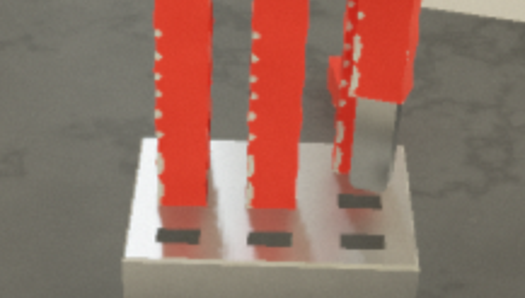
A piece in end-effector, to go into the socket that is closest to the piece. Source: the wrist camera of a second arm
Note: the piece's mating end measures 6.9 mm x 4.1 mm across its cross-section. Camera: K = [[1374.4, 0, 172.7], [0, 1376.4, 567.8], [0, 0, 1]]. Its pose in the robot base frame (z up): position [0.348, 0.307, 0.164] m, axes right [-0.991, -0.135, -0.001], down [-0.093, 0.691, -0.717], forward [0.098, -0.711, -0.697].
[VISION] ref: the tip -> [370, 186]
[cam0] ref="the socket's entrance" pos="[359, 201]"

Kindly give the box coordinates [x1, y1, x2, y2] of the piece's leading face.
[353, 179, 387, 193]
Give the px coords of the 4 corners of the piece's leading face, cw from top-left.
[358, 179], [387, 184], [382, 193], [353, 187]
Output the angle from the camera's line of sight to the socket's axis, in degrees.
61°
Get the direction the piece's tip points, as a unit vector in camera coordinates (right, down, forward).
[0.00, 0.72, 0.70]
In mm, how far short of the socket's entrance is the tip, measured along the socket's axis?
4.4 mm
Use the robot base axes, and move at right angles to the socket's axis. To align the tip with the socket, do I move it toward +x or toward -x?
+x
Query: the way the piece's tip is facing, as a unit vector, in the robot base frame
[0.00, 0.00, -1.00]
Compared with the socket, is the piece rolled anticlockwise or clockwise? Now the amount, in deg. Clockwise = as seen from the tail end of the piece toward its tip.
Unclear from this view: somewhere between 23° clockwise and 6° anticlockwise. A closer look or another angle would help.
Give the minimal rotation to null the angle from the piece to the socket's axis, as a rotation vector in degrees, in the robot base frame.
[0, 0, 0]
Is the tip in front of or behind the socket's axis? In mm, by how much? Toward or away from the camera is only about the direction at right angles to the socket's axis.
In front, 2.2 mm
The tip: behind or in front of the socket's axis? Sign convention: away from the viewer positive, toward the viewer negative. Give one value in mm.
-2.2
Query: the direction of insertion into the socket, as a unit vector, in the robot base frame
[0.00, 0.00, -1.00]
